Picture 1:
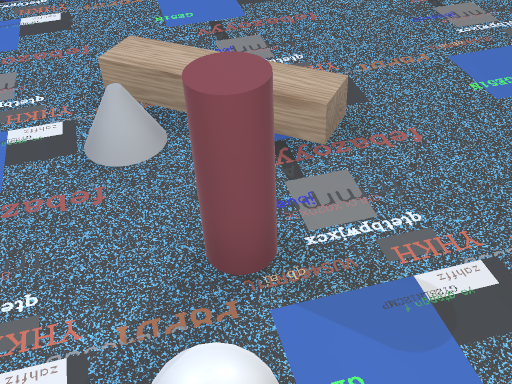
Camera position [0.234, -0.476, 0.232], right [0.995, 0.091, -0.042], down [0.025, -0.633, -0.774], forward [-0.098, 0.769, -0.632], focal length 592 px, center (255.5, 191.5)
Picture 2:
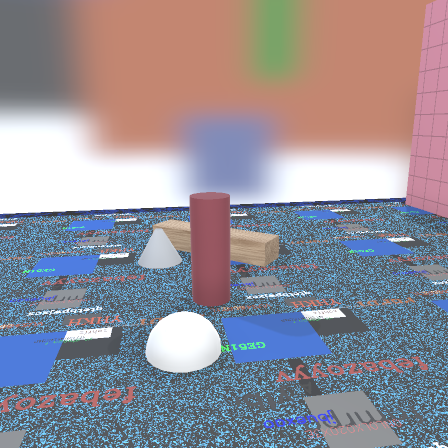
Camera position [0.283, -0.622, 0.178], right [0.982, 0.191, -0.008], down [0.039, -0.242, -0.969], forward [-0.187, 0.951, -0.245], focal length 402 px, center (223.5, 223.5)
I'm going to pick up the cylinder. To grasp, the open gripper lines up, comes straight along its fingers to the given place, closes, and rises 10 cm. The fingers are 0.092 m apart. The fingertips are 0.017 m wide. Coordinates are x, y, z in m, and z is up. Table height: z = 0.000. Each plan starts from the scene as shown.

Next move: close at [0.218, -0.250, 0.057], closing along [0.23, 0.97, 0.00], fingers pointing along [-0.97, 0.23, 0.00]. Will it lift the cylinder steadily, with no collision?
No

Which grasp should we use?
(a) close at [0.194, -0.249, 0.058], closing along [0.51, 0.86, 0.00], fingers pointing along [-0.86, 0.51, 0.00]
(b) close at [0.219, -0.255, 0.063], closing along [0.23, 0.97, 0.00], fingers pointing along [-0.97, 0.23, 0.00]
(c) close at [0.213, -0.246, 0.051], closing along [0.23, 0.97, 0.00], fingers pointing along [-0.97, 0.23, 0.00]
(a)
